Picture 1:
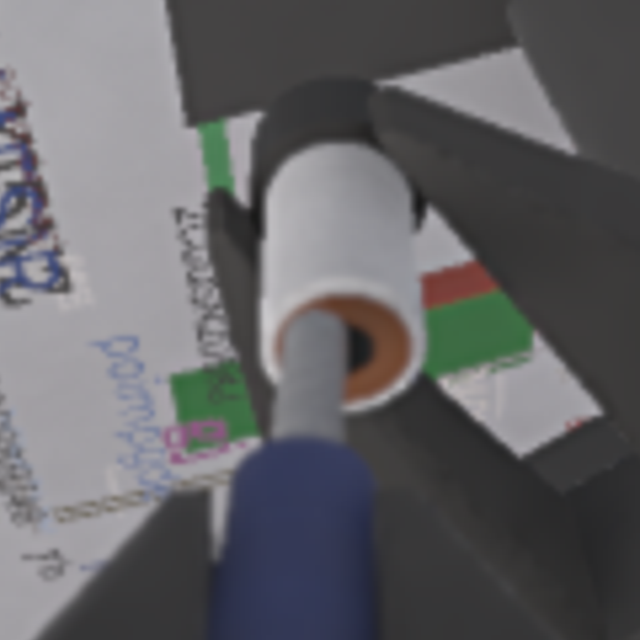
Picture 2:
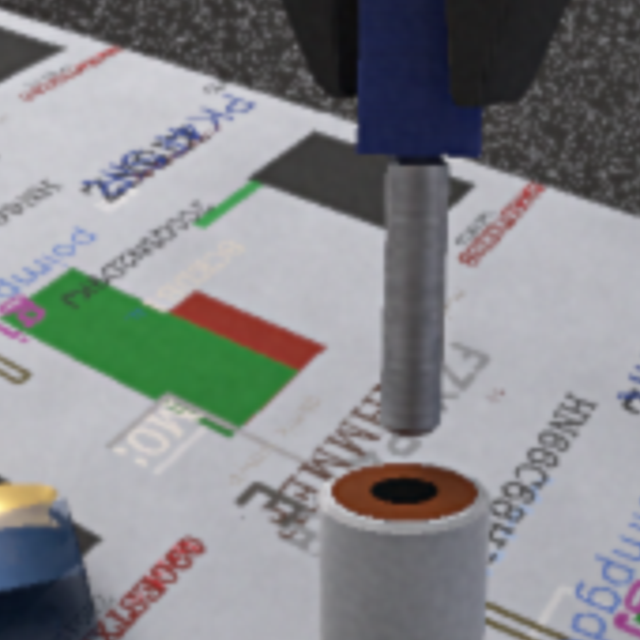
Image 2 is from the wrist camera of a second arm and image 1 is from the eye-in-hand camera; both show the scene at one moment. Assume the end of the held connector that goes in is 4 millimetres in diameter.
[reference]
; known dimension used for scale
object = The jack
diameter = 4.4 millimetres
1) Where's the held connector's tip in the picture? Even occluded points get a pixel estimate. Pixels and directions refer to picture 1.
(315, 332)
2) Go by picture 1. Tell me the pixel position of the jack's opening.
(343, 349)
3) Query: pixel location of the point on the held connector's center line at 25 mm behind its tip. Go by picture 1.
(296, 573)
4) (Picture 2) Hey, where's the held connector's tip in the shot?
(409, 431)
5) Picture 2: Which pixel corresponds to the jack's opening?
(404, 491)
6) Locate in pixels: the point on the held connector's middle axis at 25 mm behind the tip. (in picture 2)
(421, 45)
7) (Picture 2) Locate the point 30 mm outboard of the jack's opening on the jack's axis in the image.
(411, 5)
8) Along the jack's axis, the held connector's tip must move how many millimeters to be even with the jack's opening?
2.7 mm
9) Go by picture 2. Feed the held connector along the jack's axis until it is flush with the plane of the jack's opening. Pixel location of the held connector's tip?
(409, 468)
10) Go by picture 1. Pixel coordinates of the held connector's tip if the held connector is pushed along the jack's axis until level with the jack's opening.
(315, 309)
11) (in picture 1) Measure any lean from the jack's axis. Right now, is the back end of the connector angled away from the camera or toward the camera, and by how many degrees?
Toward the camera, 5 degrees
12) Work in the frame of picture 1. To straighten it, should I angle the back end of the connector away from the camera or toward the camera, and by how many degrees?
Away from the camera, 5 degrees
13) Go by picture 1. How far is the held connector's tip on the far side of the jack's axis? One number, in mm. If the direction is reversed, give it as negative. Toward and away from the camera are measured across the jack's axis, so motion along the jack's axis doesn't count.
-3.3
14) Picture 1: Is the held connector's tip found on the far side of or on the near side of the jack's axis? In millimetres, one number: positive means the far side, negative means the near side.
-3.3
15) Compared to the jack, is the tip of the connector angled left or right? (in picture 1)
Right.
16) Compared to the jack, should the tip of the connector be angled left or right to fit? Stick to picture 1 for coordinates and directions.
Left.
